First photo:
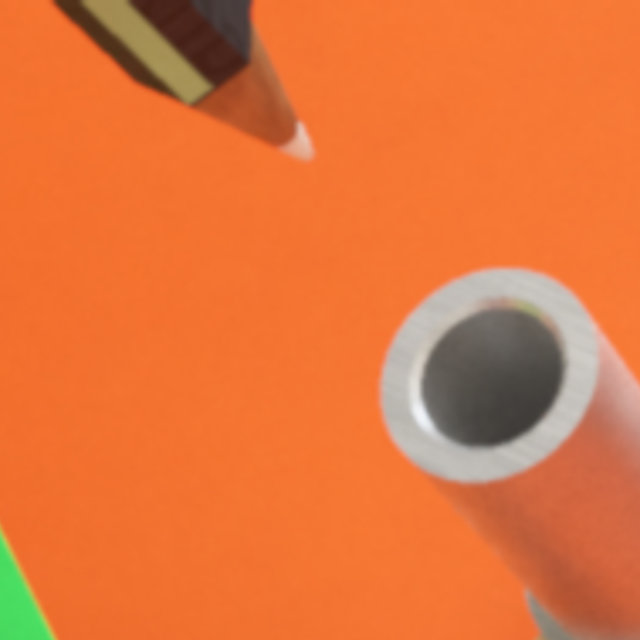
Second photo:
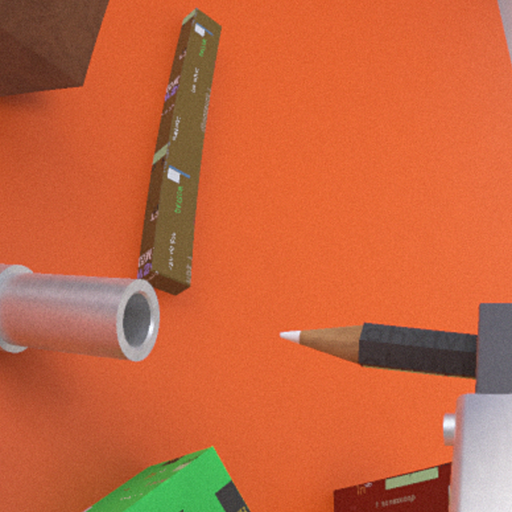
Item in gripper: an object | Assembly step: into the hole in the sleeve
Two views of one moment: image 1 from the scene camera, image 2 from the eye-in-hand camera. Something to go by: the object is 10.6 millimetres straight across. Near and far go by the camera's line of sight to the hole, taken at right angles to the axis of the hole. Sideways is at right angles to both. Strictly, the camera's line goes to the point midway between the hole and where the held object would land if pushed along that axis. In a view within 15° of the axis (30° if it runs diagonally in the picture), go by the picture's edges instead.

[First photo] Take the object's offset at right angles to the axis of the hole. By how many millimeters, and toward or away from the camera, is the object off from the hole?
0.9 mm away from the camera.
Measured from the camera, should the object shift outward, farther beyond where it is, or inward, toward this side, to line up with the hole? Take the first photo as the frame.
Inward
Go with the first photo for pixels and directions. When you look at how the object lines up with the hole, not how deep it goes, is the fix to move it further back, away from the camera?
No
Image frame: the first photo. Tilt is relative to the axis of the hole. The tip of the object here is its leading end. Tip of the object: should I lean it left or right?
Left.
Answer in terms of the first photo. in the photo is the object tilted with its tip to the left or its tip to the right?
right
